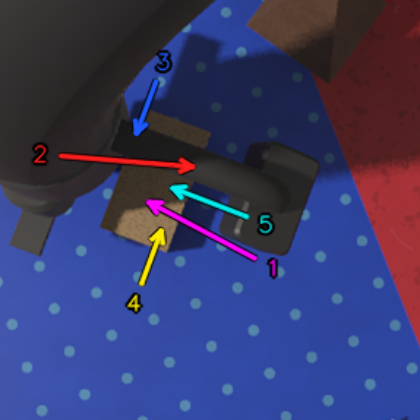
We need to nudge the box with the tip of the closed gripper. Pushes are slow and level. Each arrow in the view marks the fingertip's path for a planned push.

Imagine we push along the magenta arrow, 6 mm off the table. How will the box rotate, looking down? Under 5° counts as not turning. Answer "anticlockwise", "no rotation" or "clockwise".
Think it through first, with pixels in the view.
The push goes from (254, 258) to (149, 202).
In the view, it goes mostly left.
The center of mass is at (155, 181).
The push's line passes below the center of mass.
Pushing left, below the center of mass, turns it clockwise.
Answer: clockwise
